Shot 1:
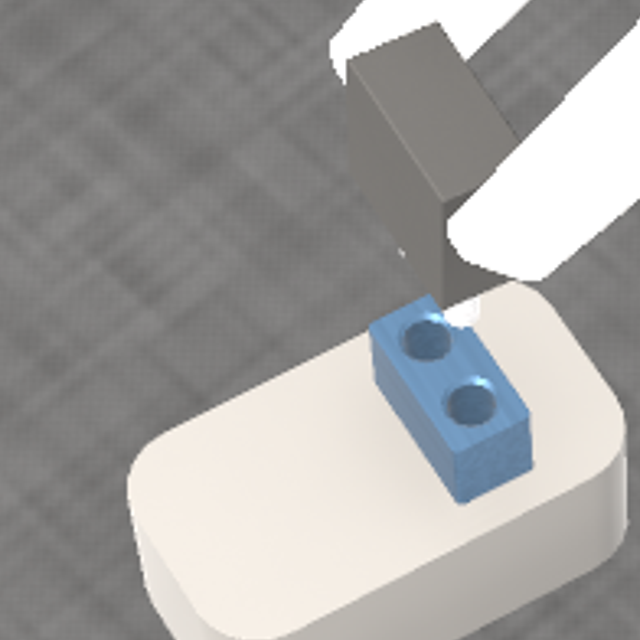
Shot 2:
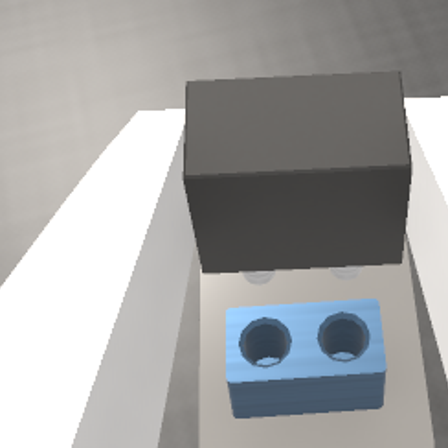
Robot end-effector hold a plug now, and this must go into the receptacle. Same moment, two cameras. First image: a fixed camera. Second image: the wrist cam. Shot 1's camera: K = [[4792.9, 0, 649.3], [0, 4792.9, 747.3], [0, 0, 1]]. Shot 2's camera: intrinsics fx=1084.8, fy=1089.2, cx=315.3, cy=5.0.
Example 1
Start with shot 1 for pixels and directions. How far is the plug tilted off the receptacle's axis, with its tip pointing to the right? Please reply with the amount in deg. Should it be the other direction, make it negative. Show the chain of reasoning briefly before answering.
Tip at [439, 279]
30 mm back along its center line: [439, 139]
If it were straight, that would be at [427, 144]
The difference has a component of 12.6 px to the right
At about 8.02 px/mm, that's 12.6 / 8.02 = 1.6 mm
Its back end leans asin(1.6 / 30) = 3° that way, so its tip points to the left
So: -3
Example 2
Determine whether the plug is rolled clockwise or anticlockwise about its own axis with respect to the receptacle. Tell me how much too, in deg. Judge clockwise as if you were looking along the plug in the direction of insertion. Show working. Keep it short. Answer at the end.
Across its tip, its midline runs from [424, 285] to [454, 272]
Matched to the receptacle, that would run from [424, 286] to [454, 272]
So it's rolled about 1° clockwise
So: 1 degree clockwise
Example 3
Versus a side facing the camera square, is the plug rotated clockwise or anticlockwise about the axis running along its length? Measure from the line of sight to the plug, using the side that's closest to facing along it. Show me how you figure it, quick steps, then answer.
Across its tip, its midline runs from [424, 285] to [454, 272]
Square to the camera, that would run from [422, 279] to [456, 279]
So it's rolled about 29° anticlockwise
So: Anticlockwise
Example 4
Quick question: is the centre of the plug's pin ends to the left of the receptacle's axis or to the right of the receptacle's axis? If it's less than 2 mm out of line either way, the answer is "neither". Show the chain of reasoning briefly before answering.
Tip at [439, 279], receptacle at [449, 369]
Gap along the axis ≈ 21.7 mm
Pushed straight in, it lands at [446, 369]
Its miss has a component of 2.1 px to the left
Scale that way ≈ 7.46 px/mm
Offset = 2.1 / 7.46 = 0.3 mm
So: neither
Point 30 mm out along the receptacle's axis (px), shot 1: [438, 243]
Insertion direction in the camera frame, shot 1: [0.01, 0.47, 0.88]
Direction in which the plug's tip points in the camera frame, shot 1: [-0.04, 0.50, 0.87]
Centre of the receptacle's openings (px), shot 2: [304, 339]
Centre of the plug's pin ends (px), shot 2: [302, 266]
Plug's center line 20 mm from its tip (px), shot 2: [299, 194]
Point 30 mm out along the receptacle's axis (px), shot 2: [299, 236]
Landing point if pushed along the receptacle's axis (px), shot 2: [305, 337]
